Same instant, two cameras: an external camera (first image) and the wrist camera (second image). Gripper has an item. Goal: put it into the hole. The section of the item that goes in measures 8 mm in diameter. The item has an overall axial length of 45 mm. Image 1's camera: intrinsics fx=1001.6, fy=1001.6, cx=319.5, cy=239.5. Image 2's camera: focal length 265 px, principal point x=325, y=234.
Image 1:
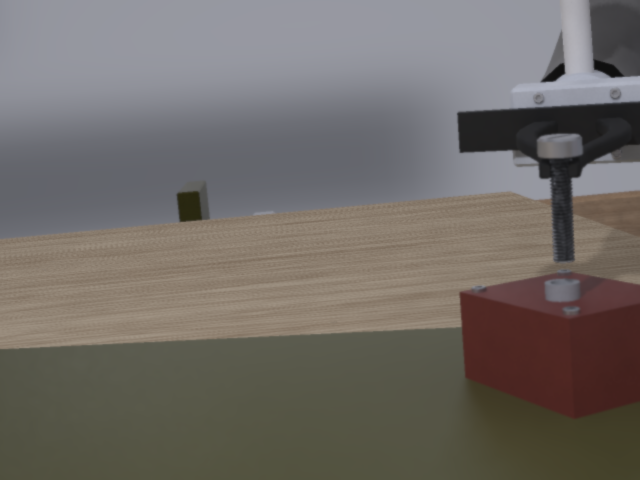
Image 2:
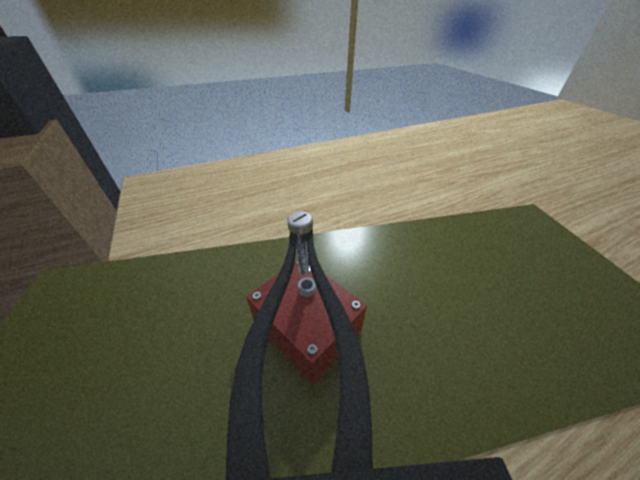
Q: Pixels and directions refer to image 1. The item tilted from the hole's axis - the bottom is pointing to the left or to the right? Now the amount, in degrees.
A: 1° left
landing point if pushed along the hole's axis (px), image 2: x=304, y=278
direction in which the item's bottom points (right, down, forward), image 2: [0.01, 0.78, 0.62]
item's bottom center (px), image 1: x=563, y=260
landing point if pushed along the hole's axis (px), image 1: x=565, y=284
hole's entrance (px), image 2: x=306, y=284

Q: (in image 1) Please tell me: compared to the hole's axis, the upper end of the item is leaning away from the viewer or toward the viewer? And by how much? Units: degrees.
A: 4° toward

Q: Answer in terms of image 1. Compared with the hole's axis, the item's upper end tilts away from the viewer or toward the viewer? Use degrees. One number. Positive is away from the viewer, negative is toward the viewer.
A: -4

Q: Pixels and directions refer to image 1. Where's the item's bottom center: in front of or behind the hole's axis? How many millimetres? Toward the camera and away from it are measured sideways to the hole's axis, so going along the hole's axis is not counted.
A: 5.0 mm in front

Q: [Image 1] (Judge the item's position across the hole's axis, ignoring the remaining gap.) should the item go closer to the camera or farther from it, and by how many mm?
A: farther from the camera, 5.0 mm
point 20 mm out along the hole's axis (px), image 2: x=305, y=265
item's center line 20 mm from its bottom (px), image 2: x=302, y=249
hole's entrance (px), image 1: x=562, y=282
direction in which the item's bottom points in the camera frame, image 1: [0.09, 0.97, 0.22]
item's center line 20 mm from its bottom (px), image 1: x=561, y=206
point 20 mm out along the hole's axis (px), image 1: x=559, y=227
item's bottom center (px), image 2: x=304, y=270

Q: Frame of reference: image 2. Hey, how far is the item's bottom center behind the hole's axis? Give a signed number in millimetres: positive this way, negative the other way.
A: 5.0

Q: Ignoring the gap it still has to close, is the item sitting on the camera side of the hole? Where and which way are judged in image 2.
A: No
